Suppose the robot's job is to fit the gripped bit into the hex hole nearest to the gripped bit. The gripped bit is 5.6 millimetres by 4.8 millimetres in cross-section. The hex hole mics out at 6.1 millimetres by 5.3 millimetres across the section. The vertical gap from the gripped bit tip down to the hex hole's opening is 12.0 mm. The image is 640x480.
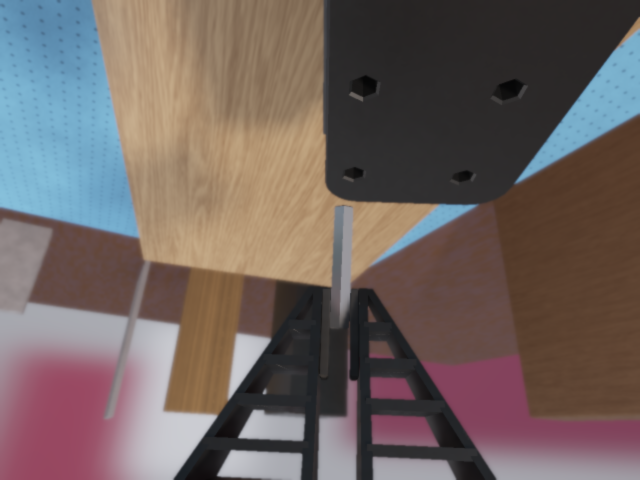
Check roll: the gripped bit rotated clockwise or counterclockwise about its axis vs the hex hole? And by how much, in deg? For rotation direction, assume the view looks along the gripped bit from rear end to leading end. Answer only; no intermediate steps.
2 degrees counterclockwise

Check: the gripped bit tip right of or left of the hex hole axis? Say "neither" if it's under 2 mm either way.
left

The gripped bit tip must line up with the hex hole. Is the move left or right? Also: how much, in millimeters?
2.7 mm right

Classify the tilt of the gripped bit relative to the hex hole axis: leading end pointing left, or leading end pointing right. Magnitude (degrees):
2 degrees right

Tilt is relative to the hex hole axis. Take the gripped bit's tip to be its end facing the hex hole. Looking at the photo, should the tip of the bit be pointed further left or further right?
It should be pointed further left.

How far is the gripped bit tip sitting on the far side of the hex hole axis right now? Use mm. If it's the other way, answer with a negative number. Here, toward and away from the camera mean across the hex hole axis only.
-2.1

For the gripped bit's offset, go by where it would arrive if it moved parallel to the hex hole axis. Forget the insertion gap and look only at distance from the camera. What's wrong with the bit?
Too close to the camera.

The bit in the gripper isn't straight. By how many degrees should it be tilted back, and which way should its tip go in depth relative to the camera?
16°, tip away from the camera
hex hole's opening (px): [354, 174]
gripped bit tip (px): [344, 207]
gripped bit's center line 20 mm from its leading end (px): [341, 282]
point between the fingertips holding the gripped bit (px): [340, 291]
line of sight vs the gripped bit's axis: 75 degrees
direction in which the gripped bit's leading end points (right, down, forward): [0.05, -0.98, 0.18]
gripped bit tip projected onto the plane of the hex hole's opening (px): [344, 170]
